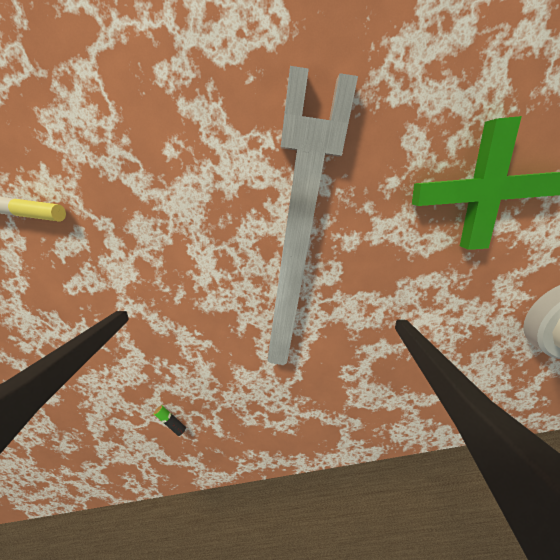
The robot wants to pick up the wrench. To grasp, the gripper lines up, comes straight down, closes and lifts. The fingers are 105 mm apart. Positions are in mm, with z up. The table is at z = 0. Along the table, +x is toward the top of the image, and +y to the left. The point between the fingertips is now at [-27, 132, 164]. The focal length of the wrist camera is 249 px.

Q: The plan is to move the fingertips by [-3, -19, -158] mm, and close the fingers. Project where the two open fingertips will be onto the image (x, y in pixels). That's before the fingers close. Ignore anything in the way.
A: [243, 235] and [351, 237]

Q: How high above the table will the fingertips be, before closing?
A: 7 mm

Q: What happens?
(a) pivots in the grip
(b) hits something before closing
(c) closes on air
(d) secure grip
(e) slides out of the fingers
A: d

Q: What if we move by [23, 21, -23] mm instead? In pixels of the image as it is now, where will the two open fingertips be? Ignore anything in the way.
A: [99, 244] and [334, 250]

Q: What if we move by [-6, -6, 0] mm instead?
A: [146, 327] and [408, 336]

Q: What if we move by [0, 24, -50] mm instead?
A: [139, 270] and [319, 274]

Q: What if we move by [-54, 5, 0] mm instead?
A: [145, 412] and [365, 421]

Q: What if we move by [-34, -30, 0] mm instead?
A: [211, 383] and [451, 392]

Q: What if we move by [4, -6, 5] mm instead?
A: [133, 313] and [422, 322]

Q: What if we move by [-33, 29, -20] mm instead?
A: [112, 348] and [312, 355]
